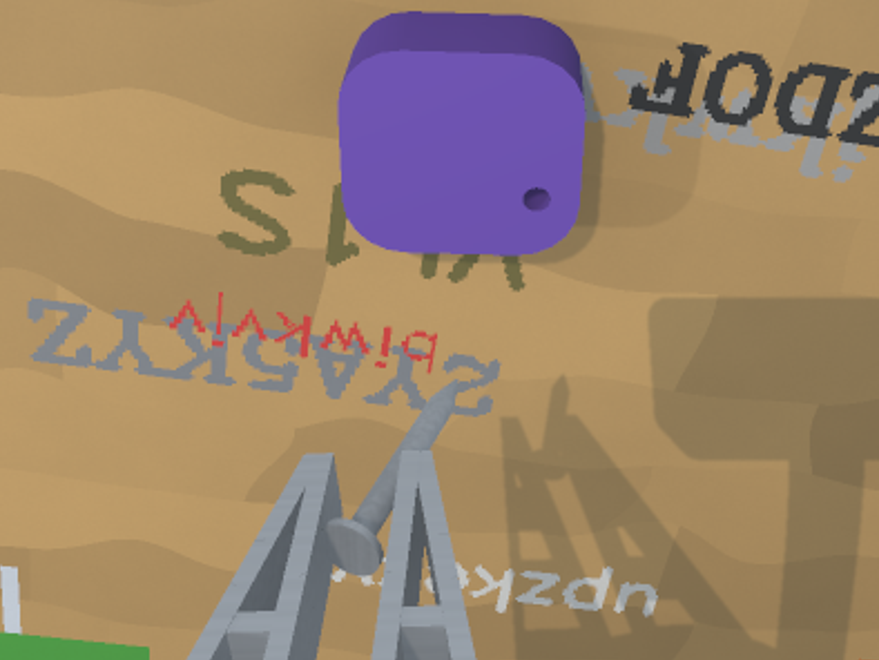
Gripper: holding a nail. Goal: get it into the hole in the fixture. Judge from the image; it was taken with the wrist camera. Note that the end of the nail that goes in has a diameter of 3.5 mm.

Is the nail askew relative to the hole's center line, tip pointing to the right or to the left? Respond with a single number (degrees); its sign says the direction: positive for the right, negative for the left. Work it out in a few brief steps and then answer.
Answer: Tip at (457, 380)
20 mm back along its center line: (389, 487)
If it were straight, that would be at (447, 495)
The difference has a component of 59.1 px to the left
At about 8.41 px/mm, that's 59.1 / 8.41 = 7.0 mm
Its tail end leans asin(7.0 / 20) = 20° that way, so its tip points to the right
Final answer: 20
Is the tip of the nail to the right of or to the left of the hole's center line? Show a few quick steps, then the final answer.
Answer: Tip at (457, 380), hole at (536, 199)
Gap along the axis ≈ 44.6 mm
Pushed straight in, it lands at (472, 201)
Its miss has a component of 64.1 px to the left
Scale that way ≈ 5.86 px/mm
Offset = 64.1 / 5.86 = 10.9 mm
Final answer: Left
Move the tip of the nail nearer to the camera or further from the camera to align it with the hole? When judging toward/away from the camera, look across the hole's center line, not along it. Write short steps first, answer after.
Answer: Tip at (457, 380), hole at (536, 199)
Gap along the axis ≈ 44.6 mm
Pushed straight in, it lands at (472, 201)
Its miss has a component of 4.0 px further from the camera
Scale that way ≈ 4.95 px/mm
Offset = 4.0 / 4.95 = 0.8 mm
Final answer: Nearer
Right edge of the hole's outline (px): (550, 200)
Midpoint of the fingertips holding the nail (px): (371, 482)
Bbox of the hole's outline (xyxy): [522, 187, 550, 211]
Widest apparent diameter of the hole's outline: 28 px
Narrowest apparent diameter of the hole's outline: 23 px
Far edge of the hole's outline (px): (536, 211)
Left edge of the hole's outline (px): (522, 199)
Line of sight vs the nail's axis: 47°
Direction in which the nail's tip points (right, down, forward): [0.34, -0.43, 0.84]
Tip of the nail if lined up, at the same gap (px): (538, 377)
